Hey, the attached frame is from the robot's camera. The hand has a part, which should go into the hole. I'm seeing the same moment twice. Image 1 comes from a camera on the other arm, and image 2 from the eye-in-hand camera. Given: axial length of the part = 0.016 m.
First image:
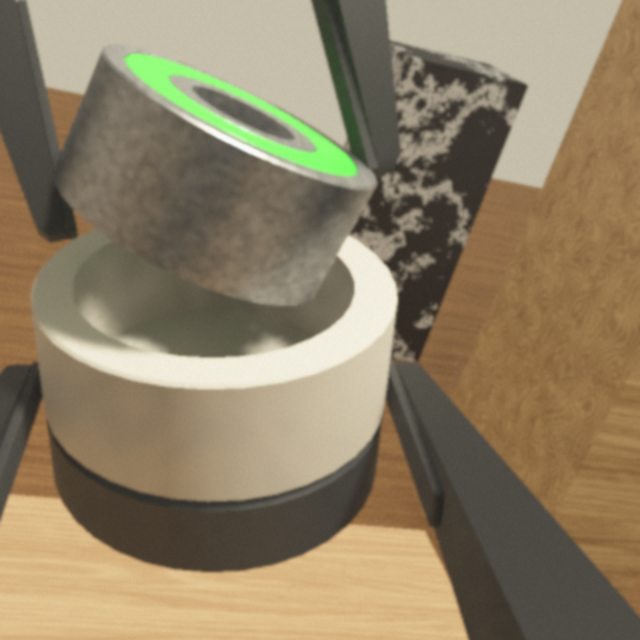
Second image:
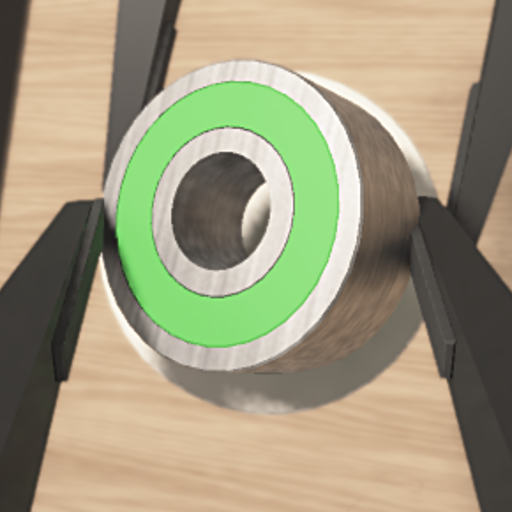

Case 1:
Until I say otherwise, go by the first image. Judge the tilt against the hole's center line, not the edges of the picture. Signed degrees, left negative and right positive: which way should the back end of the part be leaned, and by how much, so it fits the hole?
-25°
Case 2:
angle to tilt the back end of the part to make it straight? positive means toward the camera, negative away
+6°
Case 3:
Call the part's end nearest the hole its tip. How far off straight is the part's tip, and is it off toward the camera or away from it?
6°, toward the camera
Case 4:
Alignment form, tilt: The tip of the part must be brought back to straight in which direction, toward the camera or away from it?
The tip must be brought back 6° away from the camera.
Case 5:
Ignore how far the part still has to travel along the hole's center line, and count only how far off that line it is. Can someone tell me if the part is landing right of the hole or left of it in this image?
It's landing left of it.
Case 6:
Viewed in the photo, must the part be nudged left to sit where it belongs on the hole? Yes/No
No
